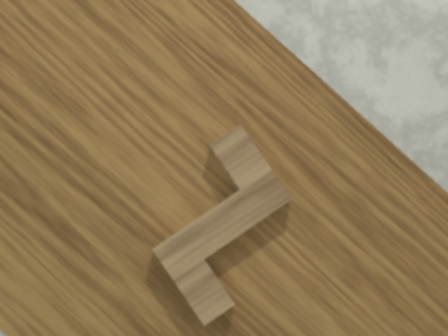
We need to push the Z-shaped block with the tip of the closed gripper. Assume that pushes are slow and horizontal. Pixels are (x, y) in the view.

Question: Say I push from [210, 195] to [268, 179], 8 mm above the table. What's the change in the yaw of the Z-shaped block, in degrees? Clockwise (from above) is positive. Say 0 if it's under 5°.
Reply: 18
